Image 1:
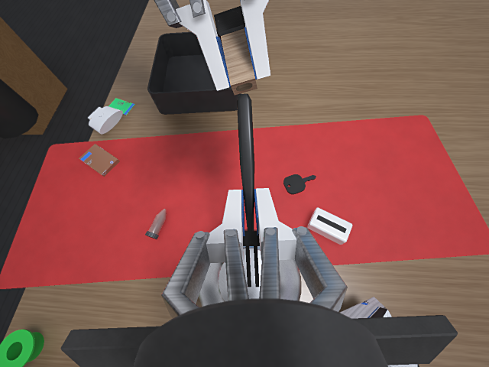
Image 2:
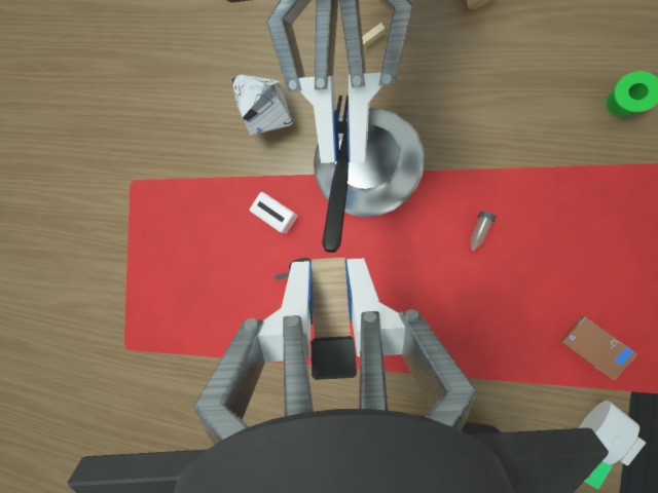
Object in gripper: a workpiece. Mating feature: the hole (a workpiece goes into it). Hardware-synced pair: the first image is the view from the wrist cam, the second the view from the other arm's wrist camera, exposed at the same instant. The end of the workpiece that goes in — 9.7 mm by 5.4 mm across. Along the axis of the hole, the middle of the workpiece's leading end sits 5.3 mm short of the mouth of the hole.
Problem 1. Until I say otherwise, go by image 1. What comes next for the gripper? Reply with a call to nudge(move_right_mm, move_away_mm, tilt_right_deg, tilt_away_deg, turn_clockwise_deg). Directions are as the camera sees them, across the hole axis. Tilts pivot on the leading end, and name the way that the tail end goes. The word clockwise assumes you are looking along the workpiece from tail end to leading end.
nudge(1.4, 0.5, 9, -12, -2)
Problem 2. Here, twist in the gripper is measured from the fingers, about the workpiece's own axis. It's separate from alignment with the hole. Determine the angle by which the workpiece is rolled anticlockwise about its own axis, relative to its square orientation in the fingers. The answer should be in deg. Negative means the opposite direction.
5.4
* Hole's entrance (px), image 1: (244, 87)
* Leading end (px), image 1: (243, 94)
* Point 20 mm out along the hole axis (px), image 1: (250, 115)
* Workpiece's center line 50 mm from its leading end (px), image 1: (247, 172)
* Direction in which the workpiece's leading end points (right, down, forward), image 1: [-0.05, -1.00, -0.06]
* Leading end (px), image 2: (330, 251)
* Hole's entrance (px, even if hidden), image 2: (328, 261)
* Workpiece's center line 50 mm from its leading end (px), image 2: (340, 176)
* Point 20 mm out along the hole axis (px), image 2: (326, 224)
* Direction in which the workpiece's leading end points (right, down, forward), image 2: [-0.12, 0.86, -0.50]
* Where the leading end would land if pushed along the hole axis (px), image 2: (330, 261)
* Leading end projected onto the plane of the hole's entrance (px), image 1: (242, 87)
